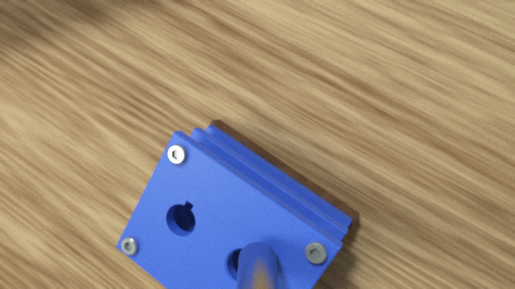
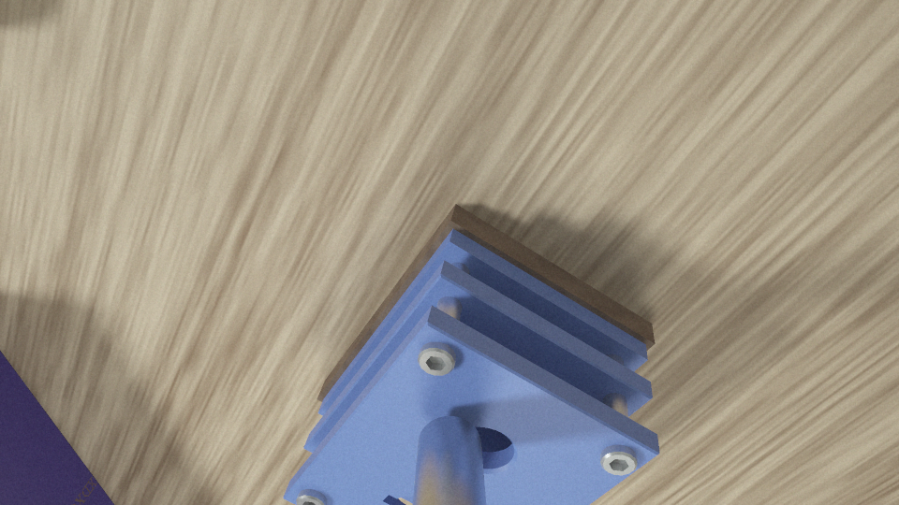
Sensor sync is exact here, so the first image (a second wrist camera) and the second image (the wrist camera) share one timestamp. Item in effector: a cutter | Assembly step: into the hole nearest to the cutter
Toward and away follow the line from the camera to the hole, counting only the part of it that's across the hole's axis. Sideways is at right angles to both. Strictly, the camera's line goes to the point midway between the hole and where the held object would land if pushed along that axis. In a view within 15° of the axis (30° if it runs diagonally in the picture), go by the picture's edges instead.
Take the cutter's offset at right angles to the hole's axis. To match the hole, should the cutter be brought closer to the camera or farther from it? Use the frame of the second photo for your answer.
Farther
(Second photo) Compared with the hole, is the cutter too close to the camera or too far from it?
Too close
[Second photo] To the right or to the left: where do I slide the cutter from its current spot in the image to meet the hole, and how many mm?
To the right, 6.7 mm
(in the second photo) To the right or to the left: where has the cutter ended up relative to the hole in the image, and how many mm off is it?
To the left, 6.7 mm
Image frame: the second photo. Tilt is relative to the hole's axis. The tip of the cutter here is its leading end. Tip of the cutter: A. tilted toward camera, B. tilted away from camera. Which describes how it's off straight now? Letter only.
B
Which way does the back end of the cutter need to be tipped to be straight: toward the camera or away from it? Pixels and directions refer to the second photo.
The back end needs to be tipped away from the camera.
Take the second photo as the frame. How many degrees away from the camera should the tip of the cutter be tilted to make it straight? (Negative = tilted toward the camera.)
-20°
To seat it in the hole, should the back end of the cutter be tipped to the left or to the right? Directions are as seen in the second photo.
left
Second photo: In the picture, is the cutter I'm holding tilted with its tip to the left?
Yes
